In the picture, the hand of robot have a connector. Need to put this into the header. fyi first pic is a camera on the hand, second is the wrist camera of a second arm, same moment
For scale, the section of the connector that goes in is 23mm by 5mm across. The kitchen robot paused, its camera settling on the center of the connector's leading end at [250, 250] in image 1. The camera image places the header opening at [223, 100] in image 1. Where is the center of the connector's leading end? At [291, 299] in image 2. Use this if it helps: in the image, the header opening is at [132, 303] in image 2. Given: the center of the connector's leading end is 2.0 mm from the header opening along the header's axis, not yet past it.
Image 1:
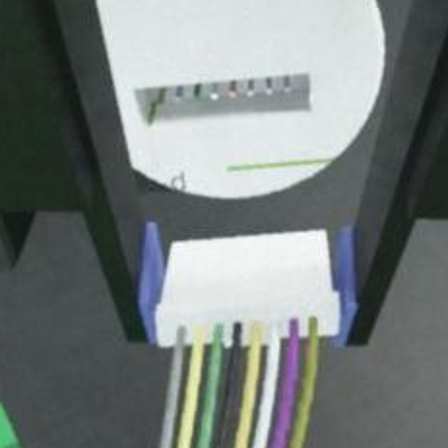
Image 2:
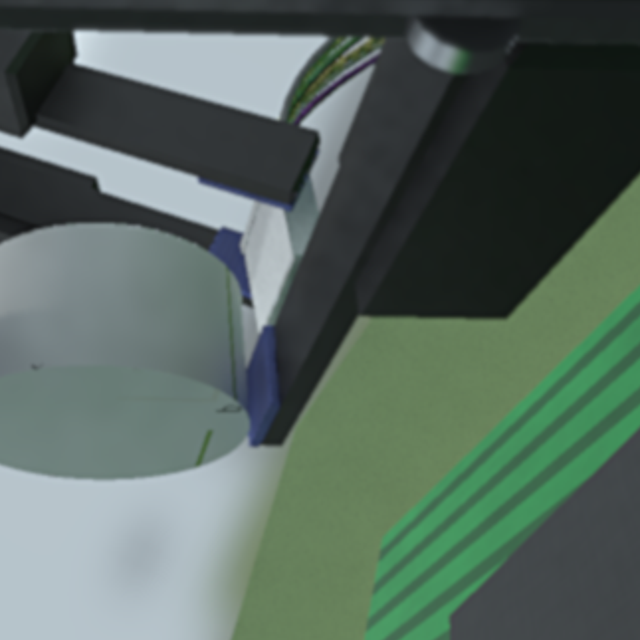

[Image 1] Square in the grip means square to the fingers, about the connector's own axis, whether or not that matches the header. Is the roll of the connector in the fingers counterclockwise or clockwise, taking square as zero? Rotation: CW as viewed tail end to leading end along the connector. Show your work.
Across its leading end, its midline runs from [175, 256] to [325, 244]
Square in the fingers, that would run from [174, 248] to [325, 252]
So it's rolled about 7° counterclockwise
Answer: counterclockwise
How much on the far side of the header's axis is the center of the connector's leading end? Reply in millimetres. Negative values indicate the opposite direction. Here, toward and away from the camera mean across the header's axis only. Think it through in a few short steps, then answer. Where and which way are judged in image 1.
Image 1: leading end at [250, 250], header at [223, 100]
Image 2: leading end at [291, 299], header at [132, 303]
Let g be the gap along the axis, d the offset away from image 1's camera, and s the offset to the right in image 1
s ≈ 4.8 mm
In image 1 it looks 21.7 mm out along the axis: 0.44 g + 0.9 d - 0.04 s = 21.7
In image 2 it looks 0.5 mm out along the axis: 0.86 g + 0.05 d - 0.51 s = 0.5
Solving: g = 2.1 mm, d = 23.3 mm
Answer: 23.3
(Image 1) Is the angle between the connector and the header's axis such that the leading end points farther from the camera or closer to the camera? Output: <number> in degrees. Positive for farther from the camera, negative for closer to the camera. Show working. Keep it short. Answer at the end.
If it were straight, the connector would be seen about 37° from end-on
It's seen about 32° from end-on
Its tail end leans 37 - 32 = 5° closer to the camera, so its leading end points farther from the camera
Answer: 5
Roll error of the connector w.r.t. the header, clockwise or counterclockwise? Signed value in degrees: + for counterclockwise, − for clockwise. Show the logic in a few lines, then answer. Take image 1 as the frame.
Across its leading end, its midline runs from [175, 256] to [325, 244]
Matched to the header, that would run from [175, 255] to [325, 244]
So it's rolled about 0°
Answer: 0
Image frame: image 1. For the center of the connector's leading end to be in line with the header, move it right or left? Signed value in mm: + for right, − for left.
-4.8
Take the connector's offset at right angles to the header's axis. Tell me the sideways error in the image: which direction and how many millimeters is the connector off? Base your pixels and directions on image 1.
Right, 4.8 mm
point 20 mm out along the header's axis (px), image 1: [216, 178]
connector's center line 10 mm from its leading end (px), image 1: [248, 287]
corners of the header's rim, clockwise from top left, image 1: [132, 88], [309, 72], [311, 112], [140, 126]
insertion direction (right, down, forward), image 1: [0.01, -0.63, 0.77]
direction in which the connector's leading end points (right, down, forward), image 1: [0.02, -0.56, 0.83]
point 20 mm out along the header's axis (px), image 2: [132, 194]
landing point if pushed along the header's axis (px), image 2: [292, 311]
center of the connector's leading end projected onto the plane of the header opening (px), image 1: [250, 242]
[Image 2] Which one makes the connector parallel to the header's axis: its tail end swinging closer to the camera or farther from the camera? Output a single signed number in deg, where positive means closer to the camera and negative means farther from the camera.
-1
